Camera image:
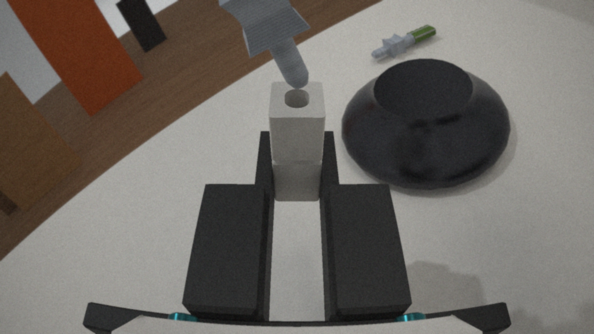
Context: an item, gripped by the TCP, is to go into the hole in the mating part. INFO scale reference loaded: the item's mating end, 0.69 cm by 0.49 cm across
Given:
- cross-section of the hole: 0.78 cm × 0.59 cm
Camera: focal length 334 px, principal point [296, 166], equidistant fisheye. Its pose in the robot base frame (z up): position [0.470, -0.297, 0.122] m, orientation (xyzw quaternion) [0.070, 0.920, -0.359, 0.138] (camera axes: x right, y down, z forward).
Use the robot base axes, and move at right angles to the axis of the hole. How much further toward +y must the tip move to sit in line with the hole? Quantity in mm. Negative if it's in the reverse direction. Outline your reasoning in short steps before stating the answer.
Move to the right ≈ -0.6 mm, along [-0.95, 0.03, -0.30]
Move away from the viewer ≈ 6.4 mm, along [-0.03, -1.00, -0.01]
y: -0.6 × 0.03 + 6.4 × -1.0 = -6.4 mm
So: -6.4

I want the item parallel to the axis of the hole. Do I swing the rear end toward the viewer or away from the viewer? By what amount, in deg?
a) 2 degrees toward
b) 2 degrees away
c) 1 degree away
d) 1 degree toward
b

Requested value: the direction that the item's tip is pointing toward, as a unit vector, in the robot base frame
[-0.08, -0.02, -1.00]

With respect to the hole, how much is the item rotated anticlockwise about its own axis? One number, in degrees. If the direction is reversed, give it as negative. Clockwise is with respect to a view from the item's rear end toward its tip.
14

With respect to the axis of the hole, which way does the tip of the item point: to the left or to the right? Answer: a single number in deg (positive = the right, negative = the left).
22

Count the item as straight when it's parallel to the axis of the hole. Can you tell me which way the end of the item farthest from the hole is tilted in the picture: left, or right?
Left

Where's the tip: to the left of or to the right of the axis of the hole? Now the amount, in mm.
0.6 mm right

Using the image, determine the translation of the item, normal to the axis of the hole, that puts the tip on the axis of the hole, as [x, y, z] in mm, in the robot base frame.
[0.4, -6.4, 0.1]

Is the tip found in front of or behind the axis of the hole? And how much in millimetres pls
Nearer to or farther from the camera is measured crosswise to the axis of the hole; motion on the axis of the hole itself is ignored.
6.4 mm in front

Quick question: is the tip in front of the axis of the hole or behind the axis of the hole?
in front

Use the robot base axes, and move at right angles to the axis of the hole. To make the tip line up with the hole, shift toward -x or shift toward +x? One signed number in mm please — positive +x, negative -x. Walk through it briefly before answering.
Move to the right ≈ -0.6 mm, along [-0.95, 0.03, -0.30]
Move away from the viewer ≈ 6.4 mm, along [-0.03, -1.00, -0.01]
x: -0.6 × -0.95 + 6.4 × -0.03 = 0.4 mm
So: 0.4
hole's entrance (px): [297, 98]
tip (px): [299, 82]
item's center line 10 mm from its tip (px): [279, 42]
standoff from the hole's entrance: 8.6 mm
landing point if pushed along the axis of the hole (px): [299, 114]
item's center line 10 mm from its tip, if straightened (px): [300, 38]
